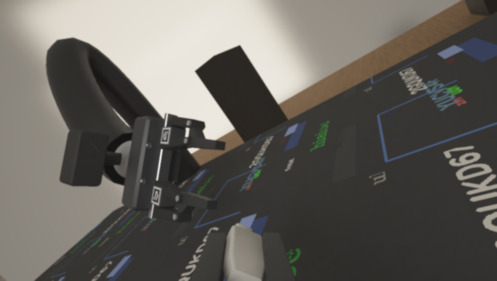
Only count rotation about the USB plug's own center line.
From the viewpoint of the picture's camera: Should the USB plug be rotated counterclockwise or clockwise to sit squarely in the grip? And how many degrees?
counterclockwise, 24 deg
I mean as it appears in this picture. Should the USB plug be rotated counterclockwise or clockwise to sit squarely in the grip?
counterclockwise
